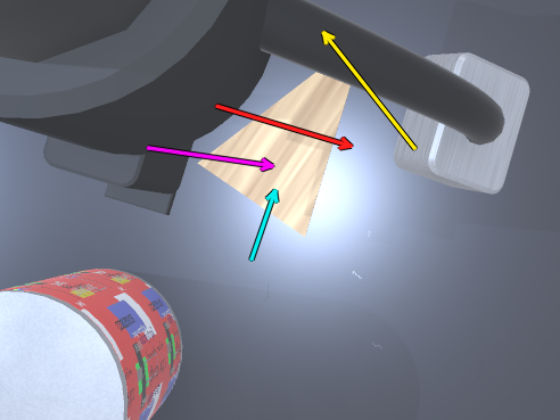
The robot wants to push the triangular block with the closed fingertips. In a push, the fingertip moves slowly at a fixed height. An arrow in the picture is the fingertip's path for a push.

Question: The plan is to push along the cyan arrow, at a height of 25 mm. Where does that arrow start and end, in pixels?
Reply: From (251, 259) to (275, 191)

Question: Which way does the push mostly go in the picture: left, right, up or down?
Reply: up

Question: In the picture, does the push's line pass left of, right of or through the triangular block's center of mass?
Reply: Through it

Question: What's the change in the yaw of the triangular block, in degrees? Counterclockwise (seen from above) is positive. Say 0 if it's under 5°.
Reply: 0
